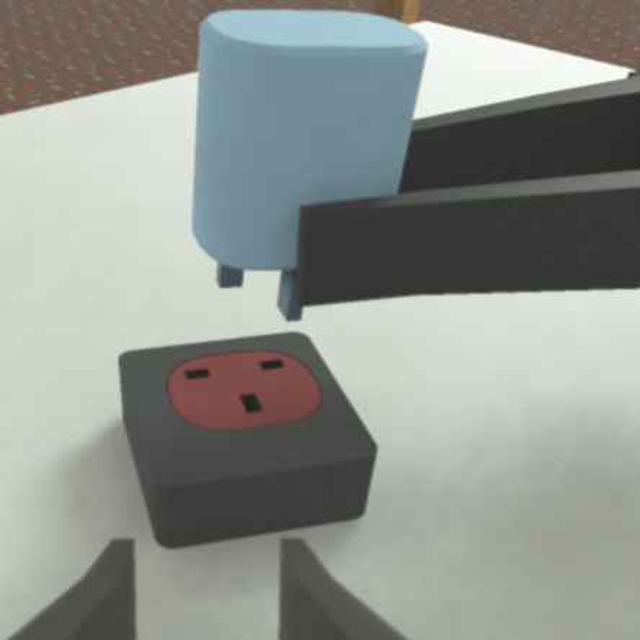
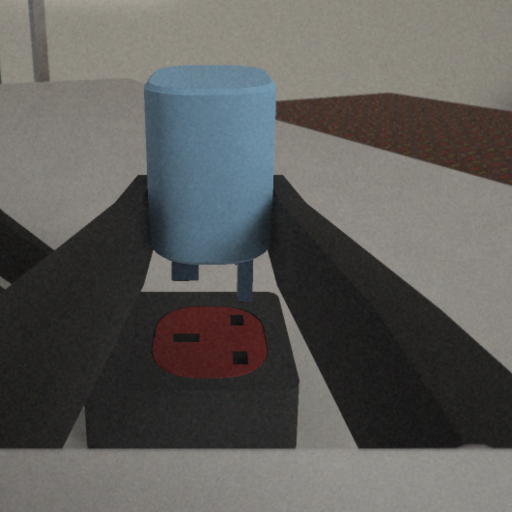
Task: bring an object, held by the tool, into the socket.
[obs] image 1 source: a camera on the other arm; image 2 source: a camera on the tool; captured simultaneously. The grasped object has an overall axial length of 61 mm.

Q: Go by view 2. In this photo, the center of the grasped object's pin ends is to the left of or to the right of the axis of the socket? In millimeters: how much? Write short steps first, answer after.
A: Tip at (210, 278), socket at (209, 337)
Gap along the axis ≈ 25.3 mm
Pushed straight in, it lands at (210, 352)
Its miss has a component of 1.1 px to the right
Scale that way ≈ 3.14 px/mm
Offset = 1.1 / 3.14 = 0.4 mm
Final answer: 0.4 mm right

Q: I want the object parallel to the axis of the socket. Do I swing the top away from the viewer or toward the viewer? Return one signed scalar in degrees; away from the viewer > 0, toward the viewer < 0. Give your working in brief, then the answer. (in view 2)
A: If it were straight, the object would be seen about 64° from end-on
It's seen about 61° from end-on
Its top leans 64 - 61 = 3° toward the viewer, so its tip points away from the viewer
Final answer: 3

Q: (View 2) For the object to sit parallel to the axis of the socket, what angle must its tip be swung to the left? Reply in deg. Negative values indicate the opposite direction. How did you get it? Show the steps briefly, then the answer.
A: Tip at (210, 278)
50 mm back along its center line: (210, 114)
If it were straight, that would be at (210, 113)
The difference has a component of 0.4 px to the left
At about 3.63 px/mm, that's 0.4 / 3.63 = 0.1 mm
Its top leans asin(0.1 / 50) = 0° that way
Final answer: 0

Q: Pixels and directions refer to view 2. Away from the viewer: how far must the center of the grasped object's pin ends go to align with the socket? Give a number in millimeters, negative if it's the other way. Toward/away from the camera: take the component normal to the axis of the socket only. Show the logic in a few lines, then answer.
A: View 2: tip at (210, 278), socket at (209, 337)
View 1: tip at (279, 300), socket at (243, 387)
Let g be the gap along the axis, d the offset away from view 2's camera, and s the offset to the right in view 2
s ≈ 0.4 mm
In view 2 it looks 17.0 mm out along the axis: 0.85 g + 0.53 d = 17.0
In view 1 it looks 8.1 mm across the axis (right is positive): -0.96 d - 0.29 s = 8.1
Solving: g = 25.3 mm, d = -8.6 mm
Final answer: 8.6
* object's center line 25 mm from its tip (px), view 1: (292, 202)
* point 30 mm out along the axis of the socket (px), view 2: (209, 252)
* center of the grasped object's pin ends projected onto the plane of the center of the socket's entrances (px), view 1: (273, 383)
